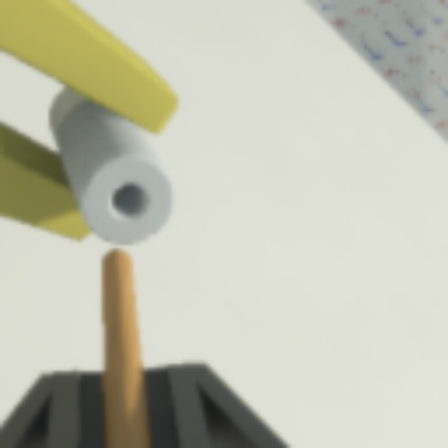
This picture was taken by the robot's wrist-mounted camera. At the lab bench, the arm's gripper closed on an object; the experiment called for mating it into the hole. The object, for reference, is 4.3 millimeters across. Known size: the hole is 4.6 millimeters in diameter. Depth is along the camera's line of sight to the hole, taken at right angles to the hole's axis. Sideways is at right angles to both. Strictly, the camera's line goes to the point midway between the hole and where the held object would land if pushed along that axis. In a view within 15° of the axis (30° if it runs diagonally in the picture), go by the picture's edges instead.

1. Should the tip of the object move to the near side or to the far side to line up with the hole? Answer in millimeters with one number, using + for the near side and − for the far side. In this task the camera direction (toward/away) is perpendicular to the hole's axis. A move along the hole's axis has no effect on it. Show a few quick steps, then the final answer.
Tip at (116, 262), hole at (129, 201)
Gap along the axis ≈ 0.4 mm
Pushed straight in, it lands at (116, 261)
Its miss has a component of 49.6 px to the far side
Scale that way ≈ 6.84 px/mm
Offset = 49.6 / 6.84 = 7.3 mm
=> +7.3
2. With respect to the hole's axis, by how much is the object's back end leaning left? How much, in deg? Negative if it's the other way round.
+6
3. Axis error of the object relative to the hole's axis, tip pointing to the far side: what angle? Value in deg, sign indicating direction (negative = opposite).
+8
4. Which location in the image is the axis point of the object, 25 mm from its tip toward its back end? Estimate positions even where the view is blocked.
(121, 331)
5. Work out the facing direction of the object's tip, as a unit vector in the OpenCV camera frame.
[-0.01, -0.25, 0.97]
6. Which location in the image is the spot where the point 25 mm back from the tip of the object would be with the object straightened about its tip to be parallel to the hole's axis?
(152, 349)
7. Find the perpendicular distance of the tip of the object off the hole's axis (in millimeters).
8.7 mm
